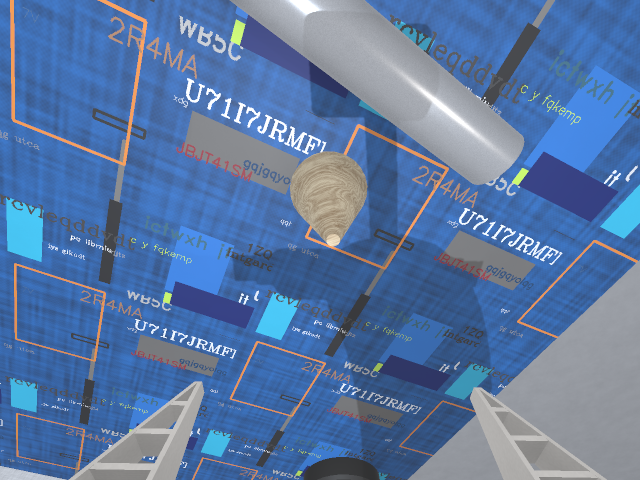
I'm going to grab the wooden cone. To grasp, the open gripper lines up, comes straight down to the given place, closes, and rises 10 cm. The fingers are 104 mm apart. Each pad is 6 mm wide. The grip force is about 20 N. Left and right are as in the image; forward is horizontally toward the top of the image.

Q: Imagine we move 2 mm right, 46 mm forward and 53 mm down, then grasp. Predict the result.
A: It's held firmly, and lifts cleanly.

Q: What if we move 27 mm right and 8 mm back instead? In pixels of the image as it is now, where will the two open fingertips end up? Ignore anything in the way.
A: (273, 400) and (533, 405)

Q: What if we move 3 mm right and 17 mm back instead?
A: (216, 416) and (468, 420)

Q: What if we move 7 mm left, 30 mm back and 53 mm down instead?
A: (232, 342) and (407, 346)

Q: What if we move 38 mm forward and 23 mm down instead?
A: (207, 271) and (466, 278)

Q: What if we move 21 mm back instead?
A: (212, 422) and (460, 427)

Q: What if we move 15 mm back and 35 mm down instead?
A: (233, 347) and (434, 351)
